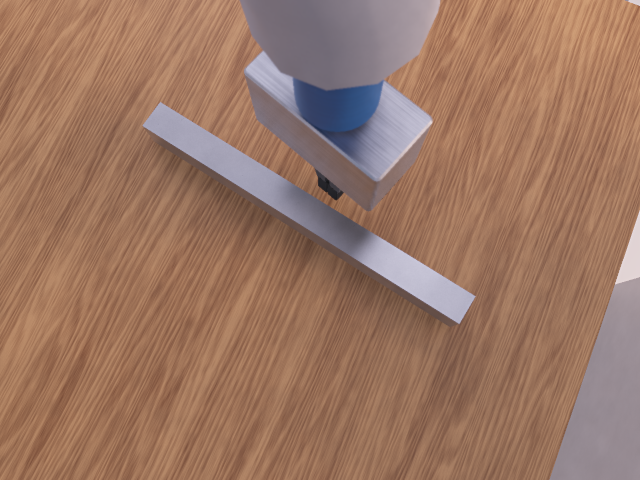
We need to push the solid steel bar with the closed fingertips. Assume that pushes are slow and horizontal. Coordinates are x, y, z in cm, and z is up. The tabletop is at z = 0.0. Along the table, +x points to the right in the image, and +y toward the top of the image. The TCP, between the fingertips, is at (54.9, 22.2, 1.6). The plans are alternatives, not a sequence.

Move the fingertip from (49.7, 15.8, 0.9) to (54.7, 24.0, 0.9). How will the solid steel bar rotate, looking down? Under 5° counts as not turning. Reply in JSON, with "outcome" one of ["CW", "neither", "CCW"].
{"outcome": "CW"}

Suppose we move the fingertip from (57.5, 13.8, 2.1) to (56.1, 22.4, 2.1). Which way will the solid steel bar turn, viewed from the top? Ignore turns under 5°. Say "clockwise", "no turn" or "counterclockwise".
counterclockwise

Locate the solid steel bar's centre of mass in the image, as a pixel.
(303, 213)
